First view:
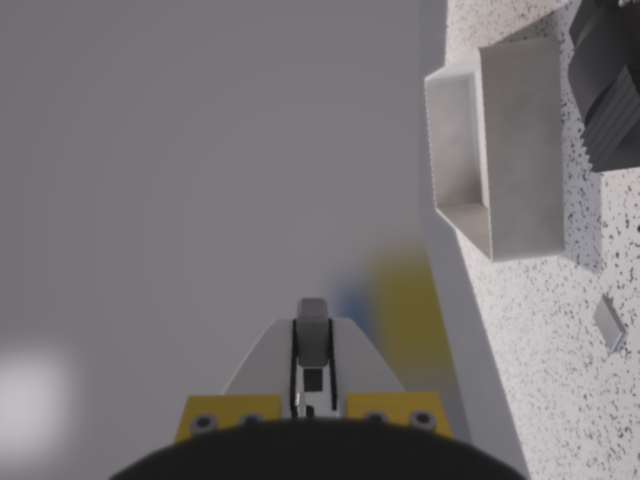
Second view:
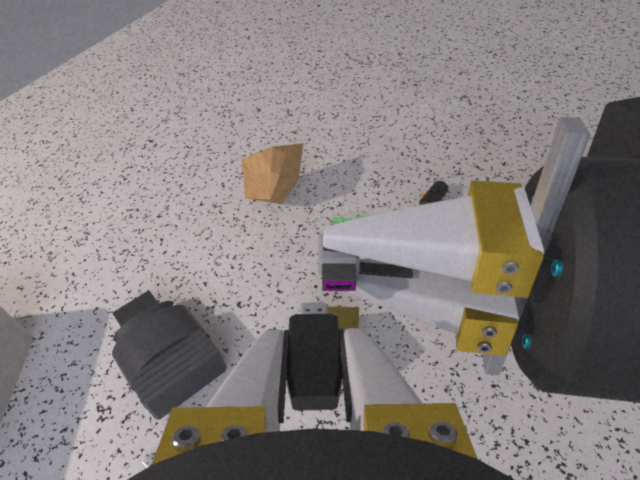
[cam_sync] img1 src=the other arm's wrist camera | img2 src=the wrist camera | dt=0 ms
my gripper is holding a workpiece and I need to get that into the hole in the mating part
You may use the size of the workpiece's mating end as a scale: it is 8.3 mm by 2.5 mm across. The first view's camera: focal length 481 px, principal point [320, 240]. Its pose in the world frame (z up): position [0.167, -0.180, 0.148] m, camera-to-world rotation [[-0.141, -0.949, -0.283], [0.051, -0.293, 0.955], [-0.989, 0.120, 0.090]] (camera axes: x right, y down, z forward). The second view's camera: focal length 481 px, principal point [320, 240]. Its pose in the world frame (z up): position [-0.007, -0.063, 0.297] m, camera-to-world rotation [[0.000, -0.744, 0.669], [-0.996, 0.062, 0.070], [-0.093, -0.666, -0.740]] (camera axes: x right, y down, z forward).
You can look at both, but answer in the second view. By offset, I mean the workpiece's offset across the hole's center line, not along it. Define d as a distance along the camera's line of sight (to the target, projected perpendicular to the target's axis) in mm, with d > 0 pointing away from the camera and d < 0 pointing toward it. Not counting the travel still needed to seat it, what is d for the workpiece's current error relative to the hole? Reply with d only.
-4

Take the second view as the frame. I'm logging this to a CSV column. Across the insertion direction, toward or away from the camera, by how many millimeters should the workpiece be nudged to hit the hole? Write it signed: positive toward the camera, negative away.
-4

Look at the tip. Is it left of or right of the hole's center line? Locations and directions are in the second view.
left

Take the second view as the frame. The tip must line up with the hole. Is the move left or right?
right

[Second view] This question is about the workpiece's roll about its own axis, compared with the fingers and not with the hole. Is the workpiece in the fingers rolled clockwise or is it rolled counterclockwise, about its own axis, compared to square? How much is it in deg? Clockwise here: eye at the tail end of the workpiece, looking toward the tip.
counterclockwise, 1°

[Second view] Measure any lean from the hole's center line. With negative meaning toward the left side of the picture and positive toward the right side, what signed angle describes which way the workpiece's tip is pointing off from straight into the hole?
-2°
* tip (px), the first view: [301, 398]
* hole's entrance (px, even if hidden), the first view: [313, 381]
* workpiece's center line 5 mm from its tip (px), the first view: [301, 412]
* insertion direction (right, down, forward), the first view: [-0.01, -0.96, -0.29]
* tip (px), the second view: [313, 304]
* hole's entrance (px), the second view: [339, 286]
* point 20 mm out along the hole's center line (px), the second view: [340, 333]
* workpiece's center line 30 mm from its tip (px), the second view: [314, 390]
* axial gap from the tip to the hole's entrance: 12 mm
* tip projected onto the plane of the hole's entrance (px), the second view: [314, 278]
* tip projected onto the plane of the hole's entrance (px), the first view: [301, 366]
